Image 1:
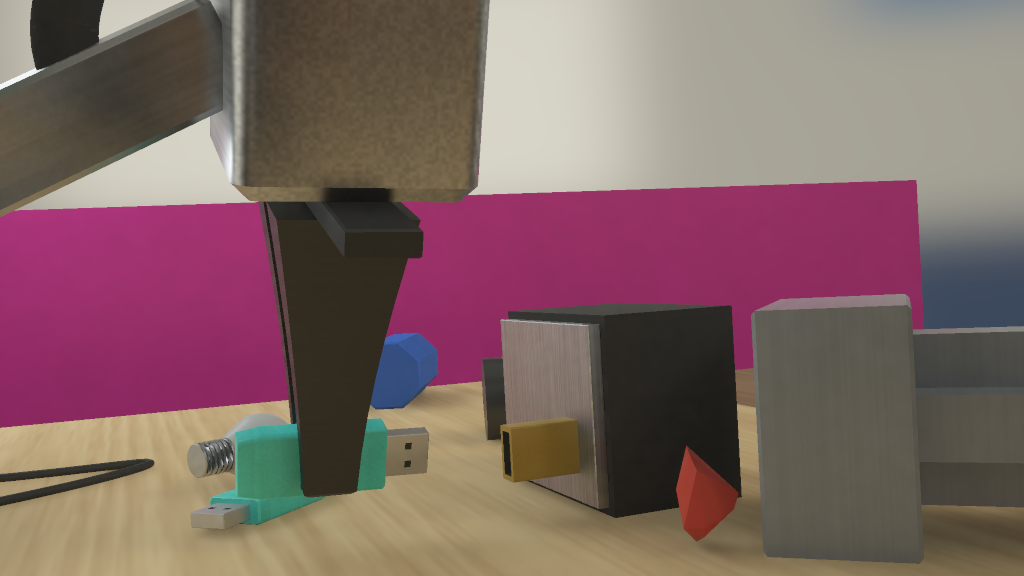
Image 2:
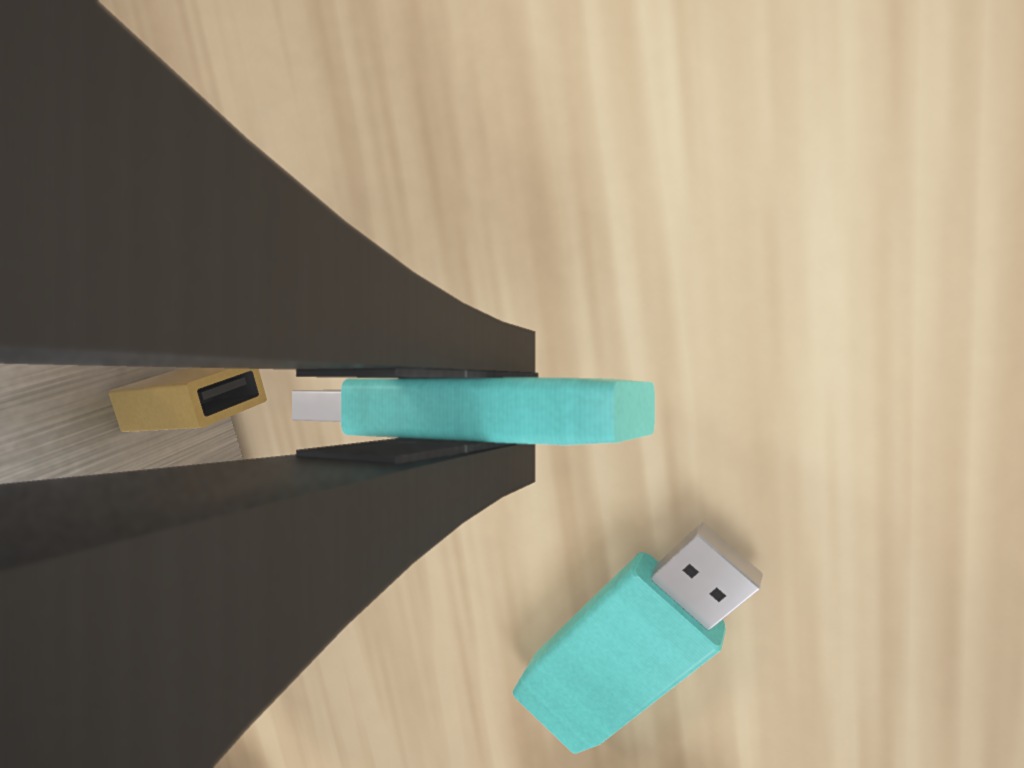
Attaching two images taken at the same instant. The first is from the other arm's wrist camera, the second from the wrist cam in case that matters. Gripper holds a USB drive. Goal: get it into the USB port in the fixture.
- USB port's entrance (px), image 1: x=507, y=453
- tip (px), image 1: x=426, y=449
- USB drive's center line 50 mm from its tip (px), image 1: x=239, y=464
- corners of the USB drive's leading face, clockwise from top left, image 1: x=425, y=426, x=429, y=433, x=427, y=473, x=423, y=466
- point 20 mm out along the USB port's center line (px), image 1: x=439, y=462
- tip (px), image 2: x=319, y=404
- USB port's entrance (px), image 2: x=229, y=392
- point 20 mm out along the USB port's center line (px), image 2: x=316, y=385
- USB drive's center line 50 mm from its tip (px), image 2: x=629, y=409
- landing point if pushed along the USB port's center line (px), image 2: x=217, y=411
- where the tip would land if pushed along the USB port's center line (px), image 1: x=503, y=440

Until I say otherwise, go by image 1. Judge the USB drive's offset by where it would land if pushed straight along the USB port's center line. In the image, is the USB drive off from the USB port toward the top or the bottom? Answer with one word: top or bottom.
top

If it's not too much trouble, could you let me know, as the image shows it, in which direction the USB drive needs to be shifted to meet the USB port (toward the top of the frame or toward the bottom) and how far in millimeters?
Toward the bottom of the frame, 4 mm

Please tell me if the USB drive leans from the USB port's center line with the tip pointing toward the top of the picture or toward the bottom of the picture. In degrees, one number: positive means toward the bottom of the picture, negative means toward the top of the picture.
3

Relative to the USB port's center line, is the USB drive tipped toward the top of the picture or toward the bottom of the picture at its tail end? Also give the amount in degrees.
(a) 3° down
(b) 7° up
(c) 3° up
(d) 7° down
c

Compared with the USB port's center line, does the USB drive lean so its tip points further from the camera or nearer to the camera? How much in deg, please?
nearer, 3°

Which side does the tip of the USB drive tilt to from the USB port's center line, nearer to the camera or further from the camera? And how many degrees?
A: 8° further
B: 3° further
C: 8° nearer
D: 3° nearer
D

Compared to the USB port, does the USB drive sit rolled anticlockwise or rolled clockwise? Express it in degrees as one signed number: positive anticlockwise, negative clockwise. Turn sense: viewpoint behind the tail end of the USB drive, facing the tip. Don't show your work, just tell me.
-16

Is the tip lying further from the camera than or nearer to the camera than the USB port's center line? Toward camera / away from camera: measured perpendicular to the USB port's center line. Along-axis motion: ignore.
further

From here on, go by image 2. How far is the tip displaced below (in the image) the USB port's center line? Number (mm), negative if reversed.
3

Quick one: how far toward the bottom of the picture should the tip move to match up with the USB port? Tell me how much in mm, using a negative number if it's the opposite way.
-3
